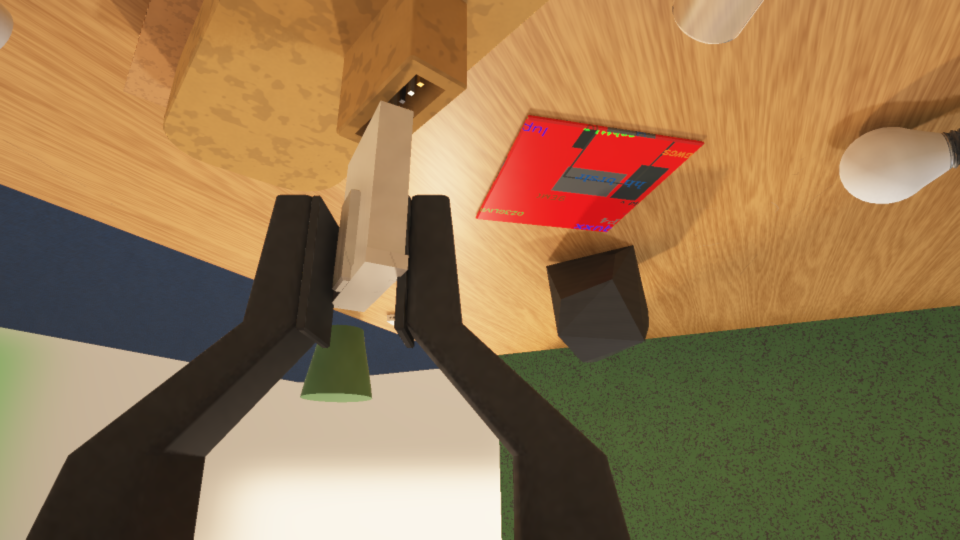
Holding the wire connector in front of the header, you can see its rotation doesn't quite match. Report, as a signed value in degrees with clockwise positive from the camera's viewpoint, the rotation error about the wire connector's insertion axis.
-13 degrees

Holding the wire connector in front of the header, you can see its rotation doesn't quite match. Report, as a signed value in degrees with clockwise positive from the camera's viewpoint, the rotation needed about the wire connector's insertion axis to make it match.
+13 degrees

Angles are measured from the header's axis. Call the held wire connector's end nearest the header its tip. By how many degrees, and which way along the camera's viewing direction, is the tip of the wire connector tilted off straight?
2° away from the camera

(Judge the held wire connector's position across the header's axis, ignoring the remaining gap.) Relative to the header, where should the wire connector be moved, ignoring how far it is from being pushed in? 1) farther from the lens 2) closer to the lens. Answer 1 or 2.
2

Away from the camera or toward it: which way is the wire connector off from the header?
away

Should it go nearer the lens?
Yes

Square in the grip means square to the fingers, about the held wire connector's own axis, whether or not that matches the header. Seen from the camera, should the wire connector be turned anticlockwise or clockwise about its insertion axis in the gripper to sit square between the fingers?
Anticlockwise

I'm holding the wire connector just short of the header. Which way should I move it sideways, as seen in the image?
Right.

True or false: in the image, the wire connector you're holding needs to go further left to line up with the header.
False

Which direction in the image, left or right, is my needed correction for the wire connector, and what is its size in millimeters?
Right, 3 mm
